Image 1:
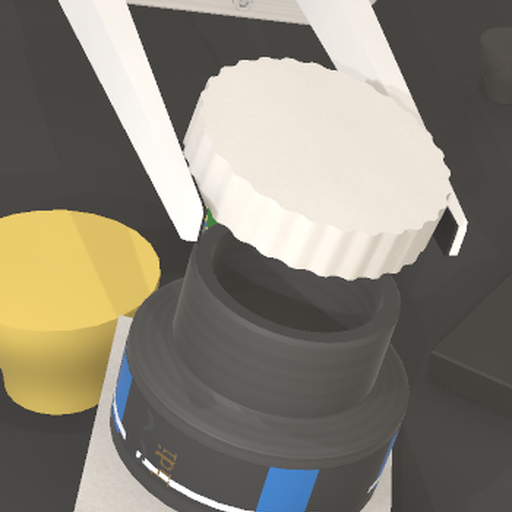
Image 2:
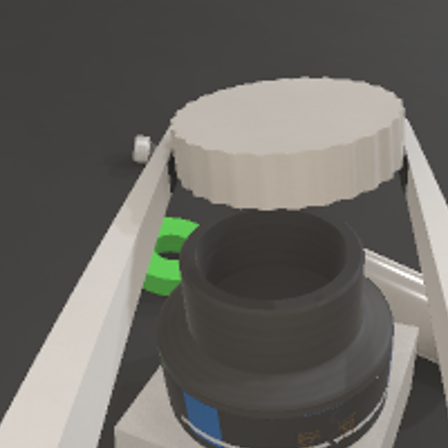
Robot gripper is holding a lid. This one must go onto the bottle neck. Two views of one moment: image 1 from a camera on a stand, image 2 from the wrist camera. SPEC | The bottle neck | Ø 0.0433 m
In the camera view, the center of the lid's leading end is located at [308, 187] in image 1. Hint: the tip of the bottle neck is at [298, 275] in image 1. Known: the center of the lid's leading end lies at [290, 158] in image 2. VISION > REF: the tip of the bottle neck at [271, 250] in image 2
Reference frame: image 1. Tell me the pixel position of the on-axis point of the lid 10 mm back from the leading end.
[326, 147]
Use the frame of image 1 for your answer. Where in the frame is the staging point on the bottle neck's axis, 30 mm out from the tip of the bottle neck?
[337, 150]
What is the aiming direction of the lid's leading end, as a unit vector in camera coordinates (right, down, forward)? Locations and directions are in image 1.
[-0.39, 0.65, 0.65]
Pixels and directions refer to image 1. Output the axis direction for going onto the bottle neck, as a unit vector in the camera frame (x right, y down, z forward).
[-0.30, 0.73, 0.62]
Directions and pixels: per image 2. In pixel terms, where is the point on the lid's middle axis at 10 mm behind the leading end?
[286, 114]
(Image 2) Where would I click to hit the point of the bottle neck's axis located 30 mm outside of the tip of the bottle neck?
[266, 134]
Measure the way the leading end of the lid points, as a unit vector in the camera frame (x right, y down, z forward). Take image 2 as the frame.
[0.07, 0.96, 0.29]
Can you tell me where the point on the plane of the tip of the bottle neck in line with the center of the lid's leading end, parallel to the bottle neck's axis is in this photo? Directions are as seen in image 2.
[292, 243]
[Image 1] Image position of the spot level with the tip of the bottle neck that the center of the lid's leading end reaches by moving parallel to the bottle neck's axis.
[279, 283]
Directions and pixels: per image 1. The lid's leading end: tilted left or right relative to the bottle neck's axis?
Left
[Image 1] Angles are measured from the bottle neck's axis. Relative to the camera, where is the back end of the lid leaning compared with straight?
Toward the camera
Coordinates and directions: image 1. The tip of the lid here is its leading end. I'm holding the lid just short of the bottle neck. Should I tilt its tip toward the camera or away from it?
Toward the camera.
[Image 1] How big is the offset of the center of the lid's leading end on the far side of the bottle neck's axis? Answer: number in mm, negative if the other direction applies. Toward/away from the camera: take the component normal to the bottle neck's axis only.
-4.5
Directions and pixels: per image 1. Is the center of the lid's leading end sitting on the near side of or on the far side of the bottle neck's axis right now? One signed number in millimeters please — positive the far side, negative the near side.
-4.5
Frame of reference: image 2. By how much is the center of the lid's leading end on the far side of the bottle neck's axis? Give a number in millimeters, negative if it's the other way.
2.4
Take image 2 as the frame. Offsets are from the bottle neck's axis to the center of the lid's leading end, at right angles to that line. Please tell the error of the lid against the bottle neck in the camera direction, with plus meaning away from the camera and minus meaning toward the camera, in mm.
+2.4 mm
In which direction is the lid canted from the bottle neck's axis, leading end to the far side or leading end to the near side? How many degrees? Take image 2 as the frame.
Near side, 6.2 deg
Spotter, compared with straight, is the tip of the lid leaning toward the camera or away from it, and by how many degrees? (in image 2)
Toward the camera, 6.2°
